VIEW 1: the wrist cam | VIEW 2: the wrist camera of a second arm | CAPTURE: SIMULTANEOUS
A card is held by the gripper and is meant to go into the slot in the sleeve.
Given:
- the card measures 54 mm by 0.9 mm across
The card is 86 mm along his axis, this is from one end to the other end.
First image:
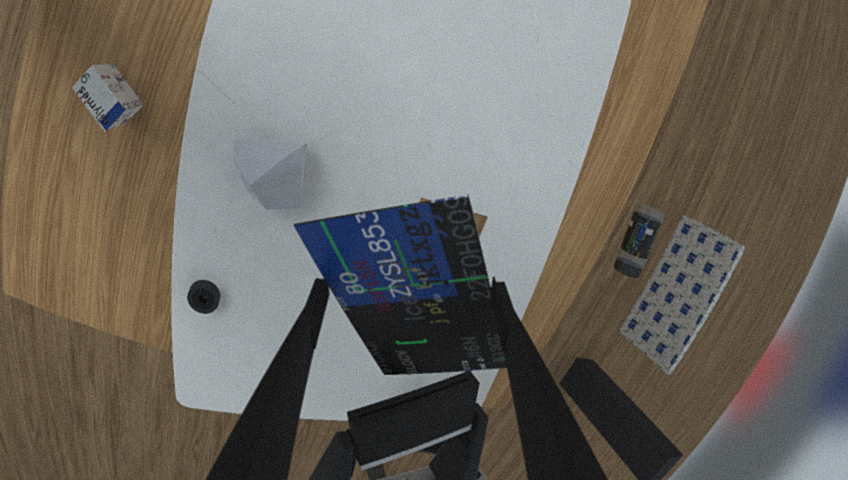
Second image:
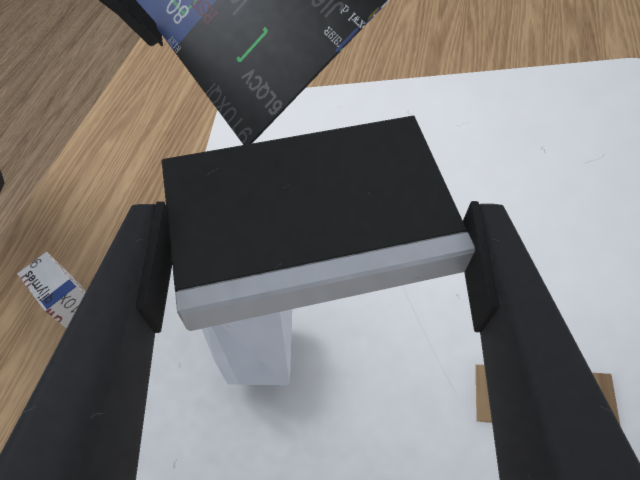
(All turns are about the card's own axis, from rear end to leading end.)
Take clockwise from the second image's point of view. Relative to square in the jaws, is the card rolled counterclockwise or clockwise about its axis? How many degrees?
7° counterclockwise

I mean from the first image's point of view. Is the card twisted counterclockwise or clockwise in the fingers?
Clockwise

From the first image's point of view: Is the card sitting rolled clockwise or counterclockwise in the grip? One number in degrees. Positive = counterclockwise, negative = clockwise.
-7

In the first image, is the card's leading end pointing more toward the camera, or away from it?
Away
